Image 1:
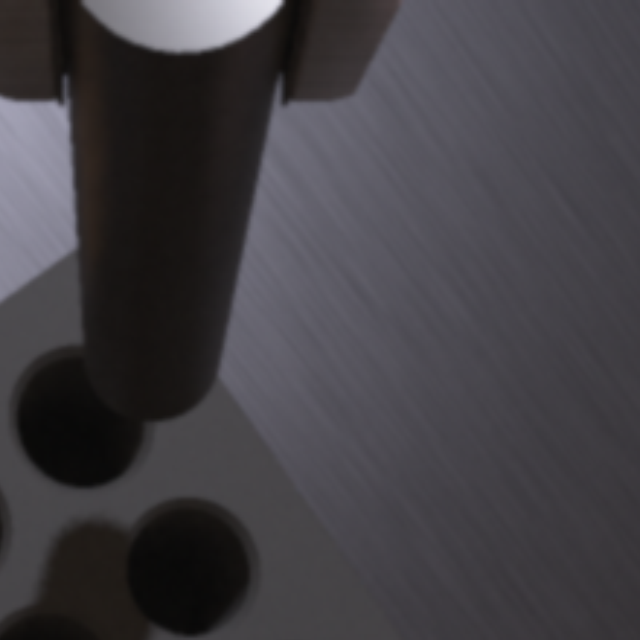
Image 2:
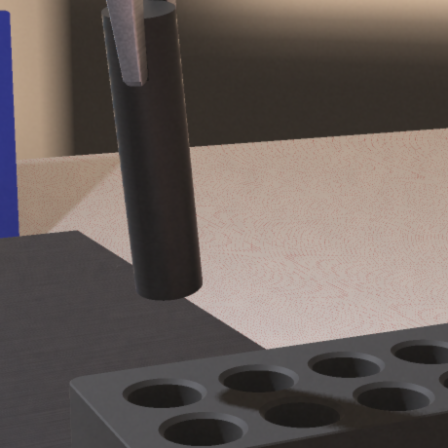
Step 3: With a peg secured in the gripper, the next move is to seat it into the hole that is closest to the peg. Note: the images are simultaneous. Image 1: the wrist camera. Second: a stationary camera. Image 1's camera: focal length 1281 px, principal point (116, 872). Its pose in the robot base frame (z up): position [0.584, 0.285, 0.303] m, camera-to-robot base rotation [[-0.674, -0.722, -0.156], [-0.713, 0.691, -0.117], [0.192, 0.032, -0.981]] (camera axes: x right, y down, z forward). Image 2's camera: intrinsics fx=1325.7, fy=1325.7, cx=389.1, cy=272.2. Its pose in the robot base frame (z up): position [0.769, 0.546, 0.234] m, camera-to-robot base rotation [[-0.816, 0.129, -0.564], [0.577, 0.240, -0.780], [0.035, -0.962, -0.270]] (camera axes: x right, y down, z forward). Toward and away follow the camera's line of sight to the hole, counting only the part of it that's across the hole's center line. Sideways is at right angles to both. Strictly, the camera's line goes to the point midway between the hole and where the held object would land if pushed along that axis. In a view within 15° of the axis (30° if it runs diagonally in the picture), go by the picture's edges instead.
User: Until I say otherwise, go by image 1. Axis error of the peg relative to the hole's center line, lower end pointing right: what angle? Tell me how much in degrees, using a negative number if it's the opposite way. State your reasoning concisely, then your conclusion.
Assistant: Lower end at (152, 353)
50 mm back along its center line: (166, 154)
If it were straight, that would be at (259, 175)
The difference has a component of 92.0 px left
At about 10.03 px/mm, that's 92.0 / 10.03 = 9.2 mm
Its upper end leans asin(9.2 / 50) = 11° that way, so its lower end points right
Answer: +11

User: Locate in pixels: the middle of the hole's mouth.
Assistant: (82, 420)

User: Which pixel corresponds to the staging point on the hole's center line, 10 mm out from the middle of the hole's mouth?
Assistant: (93, 400)

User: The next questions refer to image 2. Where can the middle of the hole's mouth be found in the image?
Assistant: (164, 392)

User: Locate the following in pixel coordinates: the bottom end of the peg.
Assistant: (169, 285)

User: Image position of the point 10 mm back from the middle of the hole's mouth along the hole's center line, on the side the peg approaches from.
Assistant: (164, 360)

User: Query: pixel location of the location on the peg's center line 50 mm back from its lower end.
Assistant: (151, 122)

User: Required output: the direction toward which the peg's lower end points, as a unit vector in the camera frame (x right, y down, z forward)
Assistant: [0.03, 0.90, 0.44]

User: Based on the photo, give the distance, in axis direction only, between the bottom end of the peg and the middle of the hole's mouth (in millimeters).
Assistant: 31.6 mm

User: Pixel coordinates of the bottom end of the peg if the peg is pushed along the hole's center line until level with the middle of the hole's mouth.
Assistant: (170, 387)

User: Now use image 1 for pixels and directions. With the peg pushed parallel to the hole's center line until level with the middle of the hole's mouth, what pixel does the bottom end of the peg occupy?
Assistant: (110, 423)
